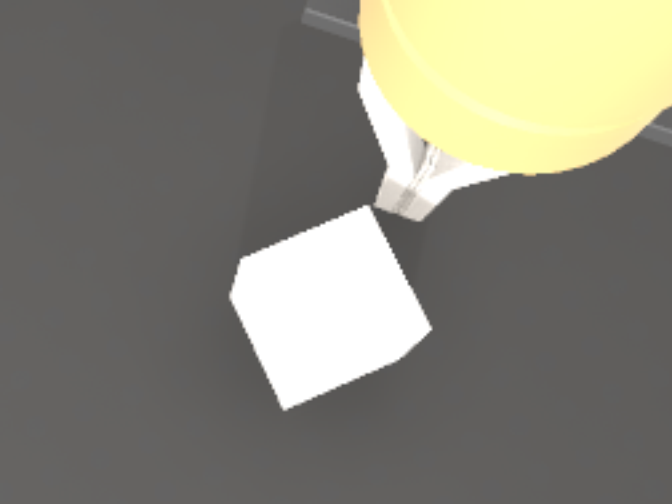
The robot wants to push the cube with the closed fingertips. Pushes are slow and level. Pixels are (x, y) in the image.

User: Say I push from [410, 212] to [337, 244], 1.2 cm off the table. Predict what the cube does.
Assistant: It slides, and turns counterclockwise by about 20° (seen from above).
